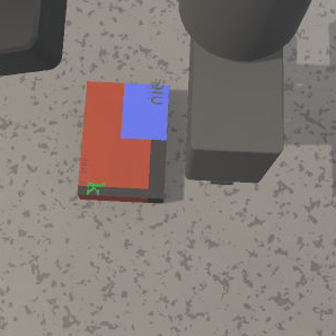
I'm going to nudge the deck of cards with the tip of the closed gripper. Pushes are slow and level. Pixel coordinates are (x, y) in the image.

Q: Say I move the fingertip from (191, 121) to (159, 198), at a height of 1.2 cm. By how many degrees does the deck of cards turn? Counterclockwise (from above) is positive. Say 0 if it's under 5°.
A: -8
